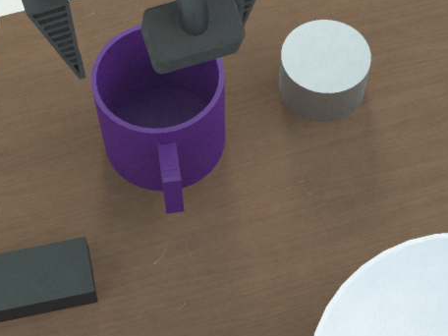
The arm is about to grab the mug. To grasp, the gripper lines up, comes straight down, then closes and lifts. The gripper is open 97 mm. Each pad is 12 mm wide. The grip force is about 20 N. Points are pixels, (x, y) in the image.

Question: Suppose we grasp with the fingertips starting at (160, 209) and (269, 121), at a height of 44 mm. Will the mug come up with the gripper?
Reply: Yes
